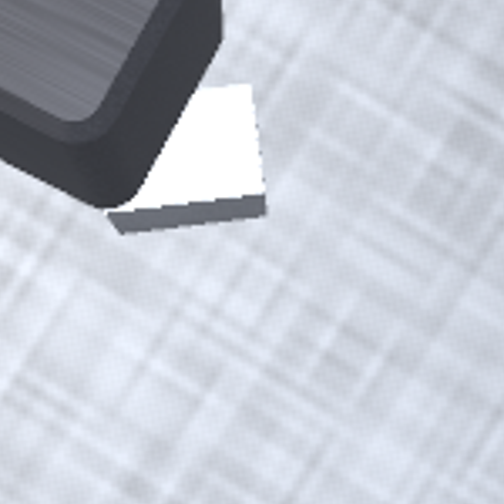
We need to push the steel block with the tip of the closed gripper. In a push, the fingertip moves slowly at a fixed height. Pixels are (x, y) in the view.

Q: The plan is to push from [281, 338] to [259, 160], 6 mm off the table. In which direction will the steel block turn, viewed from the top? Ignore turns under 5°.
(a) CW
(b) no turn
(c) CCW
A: c
